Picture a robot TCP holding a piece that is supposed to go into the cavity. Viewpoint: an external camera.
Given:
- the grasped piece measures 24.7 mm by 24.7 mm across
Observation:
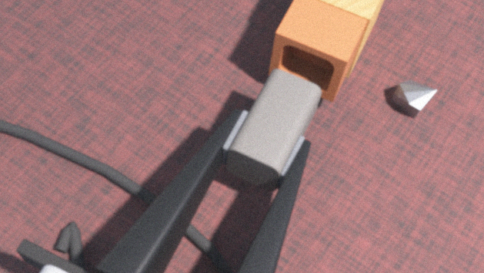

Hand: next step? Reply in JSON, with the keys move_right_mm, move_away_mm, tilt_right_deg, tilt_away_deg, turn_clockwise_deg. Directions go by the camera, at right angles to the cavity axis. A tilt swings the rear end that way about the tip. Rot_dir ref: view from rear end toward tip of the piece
{"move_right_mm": -0.1, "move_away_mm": -0.1, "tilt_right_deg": 0, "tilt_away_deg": 0, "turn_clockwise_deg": 0}
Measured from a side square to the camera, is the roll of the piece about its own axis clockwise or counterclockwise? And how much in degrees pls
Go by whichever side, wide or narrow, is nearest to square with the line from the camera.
counterclockwise, 8 deg
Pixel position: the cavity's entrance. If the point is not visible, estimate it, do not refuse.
[305, 69]
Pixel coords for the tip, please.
[294, 91]
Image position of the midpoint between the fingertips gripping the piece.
[272, 131]
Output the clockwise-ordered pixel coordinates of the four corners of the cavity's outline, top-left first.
[283, 42], [336, 63], [326, 94], [277, 73]
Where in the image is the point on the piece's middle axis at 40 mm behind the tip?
[257, 160]
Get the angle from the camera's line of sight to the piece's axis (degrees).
58 deg
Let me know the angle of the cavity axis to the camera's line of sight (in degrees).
56 deg
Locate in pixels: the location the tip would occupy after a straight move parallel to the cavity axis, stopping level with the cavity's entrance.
[305, 69]
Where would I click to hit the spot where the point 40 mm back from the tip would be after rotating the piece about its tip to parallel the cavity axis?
[258, 160]
